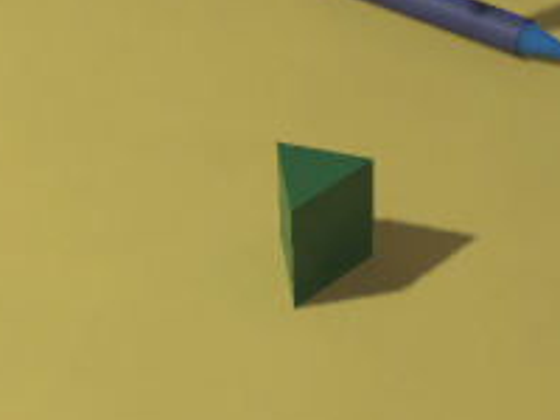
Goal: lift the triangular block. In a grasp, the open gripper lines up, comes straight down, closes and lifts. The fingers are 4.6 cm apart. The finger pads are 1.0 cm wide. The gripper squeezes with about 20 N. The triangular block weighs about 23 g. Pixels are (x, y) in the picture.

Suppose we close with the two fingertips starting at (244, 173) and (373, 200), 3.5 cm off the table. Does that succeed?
Yes.
